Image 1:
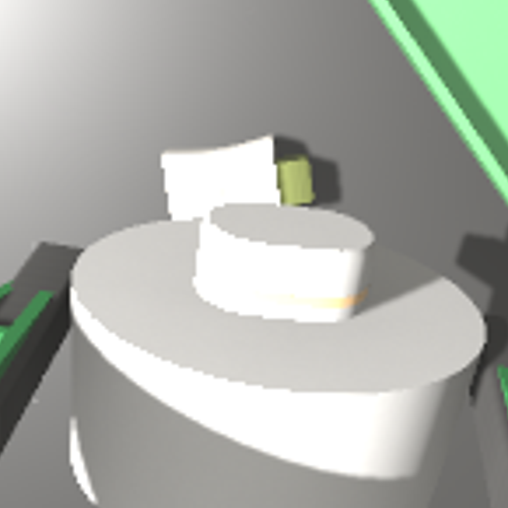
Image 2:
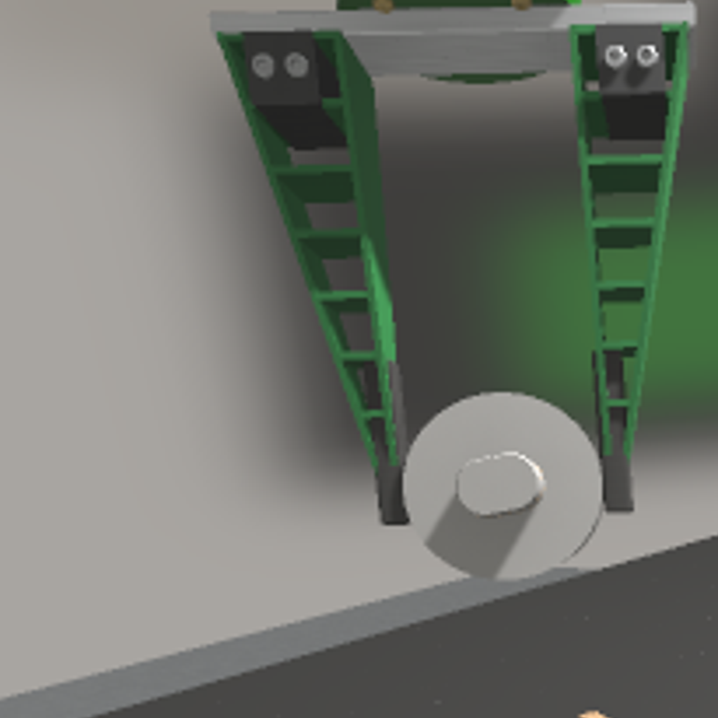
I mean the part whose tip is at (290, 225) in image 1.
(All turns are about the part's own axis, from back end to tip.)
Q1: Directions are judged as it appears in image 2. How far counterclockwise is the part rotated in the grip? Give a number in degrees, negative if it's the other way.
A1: +8
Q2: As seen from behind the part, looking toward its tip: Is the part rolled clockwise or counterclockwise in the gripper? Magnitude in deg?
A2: 8° clockwise
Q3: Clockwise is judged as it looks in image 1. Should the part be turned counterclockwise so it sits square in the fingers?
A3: No
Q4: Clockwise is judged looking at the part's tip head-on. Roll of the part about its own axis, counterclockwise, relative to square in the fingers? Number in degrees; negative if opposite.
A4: +8
